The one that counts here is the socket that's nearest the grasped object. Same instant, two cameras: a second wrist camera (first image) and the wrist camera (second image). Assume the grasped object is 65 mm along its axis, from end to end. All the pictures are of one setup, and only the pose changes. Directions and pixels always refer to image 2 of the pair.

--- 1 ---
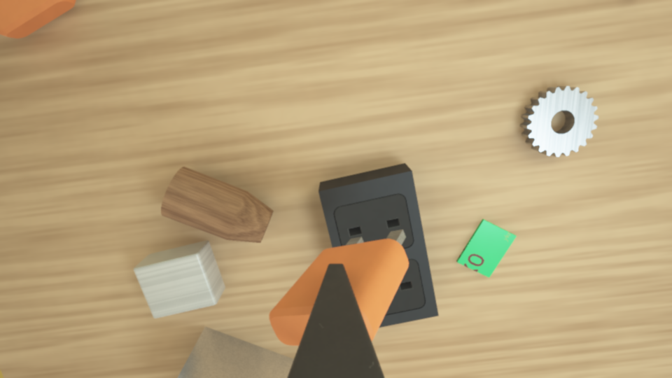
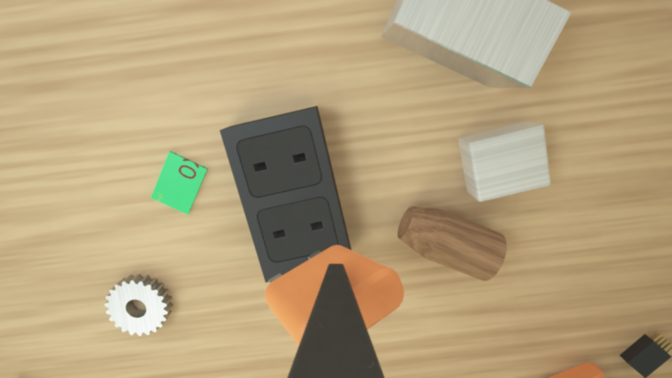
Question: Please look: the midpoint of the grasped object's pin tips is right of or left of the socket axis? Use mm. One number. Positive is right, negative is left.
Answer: 3
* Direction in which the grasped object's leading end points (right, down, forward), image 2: [-0.42, -0.06, 0.91]

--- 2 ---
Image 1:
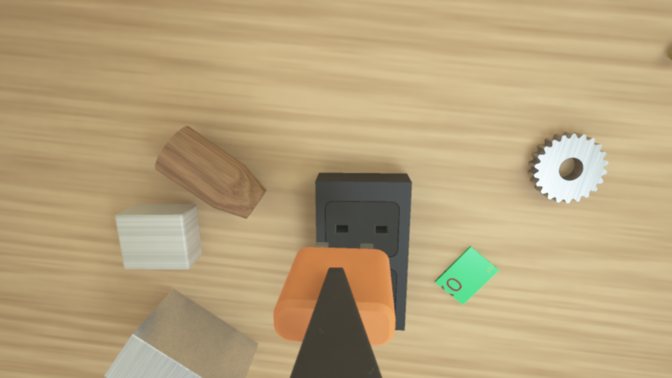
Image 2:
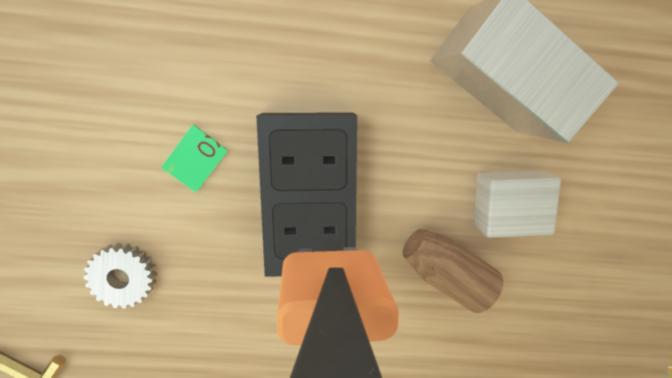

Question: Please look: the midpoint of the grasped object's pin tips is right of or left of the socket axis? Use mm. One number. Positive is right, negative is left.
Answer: 9
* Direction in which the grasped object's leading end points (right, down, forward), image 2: [-0.08, -0.23, 0.97]

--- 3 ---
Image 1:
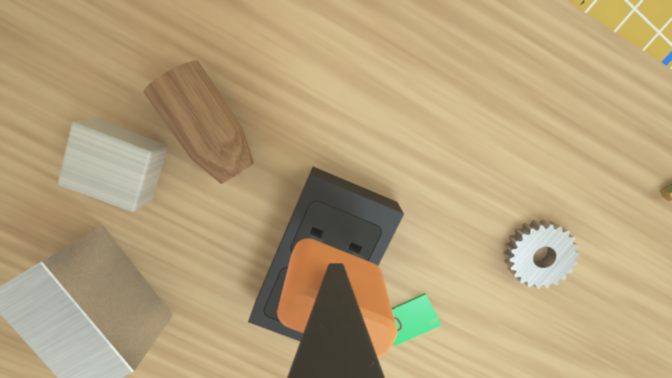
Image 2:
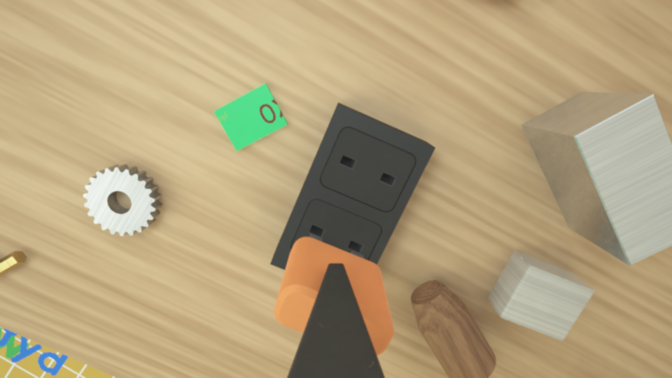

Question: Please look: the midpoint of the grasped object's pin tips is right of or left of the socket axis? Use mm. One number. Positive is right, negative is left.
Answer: 0
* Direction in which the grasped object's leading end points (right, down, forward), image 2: [0.01, -0.26, 0.97]
